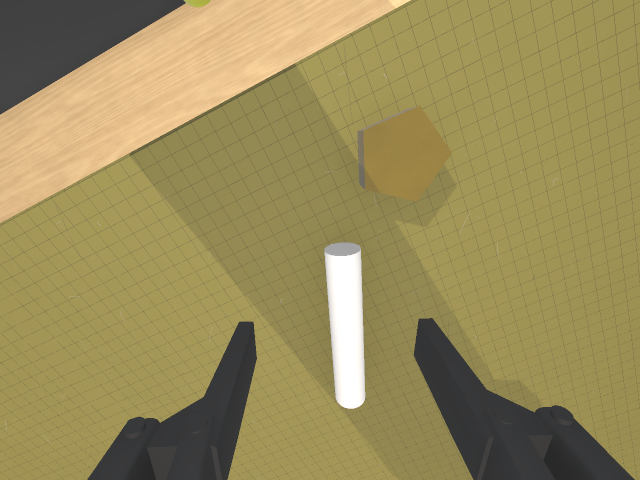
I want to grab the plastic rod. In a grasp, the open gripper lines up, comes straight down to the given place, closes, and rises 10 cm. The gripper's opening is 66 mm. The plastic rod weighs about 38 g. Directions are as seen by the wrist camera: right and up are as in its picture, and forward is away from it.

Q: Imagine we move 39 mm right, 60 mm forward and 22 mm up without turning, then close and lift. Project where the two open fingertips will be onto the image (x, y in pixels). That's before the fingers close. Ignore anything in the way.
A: (340, 270) and (446, 269)

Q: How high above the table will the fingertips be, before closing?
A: 10 mm

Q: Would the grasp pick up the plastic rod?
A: No

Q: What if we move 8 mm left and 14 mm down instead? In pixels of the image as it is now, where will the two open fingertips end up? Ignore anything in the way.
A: (236, 376) and (397, 372)

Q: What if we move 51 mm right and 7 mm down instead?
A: (381, 357) and (539, 354)

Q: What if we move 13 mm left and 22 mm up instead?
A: (222, 286) and (383, 283)

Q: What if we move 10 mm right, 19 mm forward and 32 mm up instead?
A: (285, 259) and (423, 257)

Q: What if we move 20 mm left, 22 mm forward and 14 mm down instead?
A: (224, 353) and (360, 350)

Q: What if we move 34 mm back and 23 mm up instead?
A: (228, 300) and (454, 297)

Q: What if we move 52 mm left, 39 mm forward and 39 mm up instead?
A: (173, 244) and (296, 243)

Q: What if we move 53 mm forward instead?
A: (275, 309) and (386, 307)
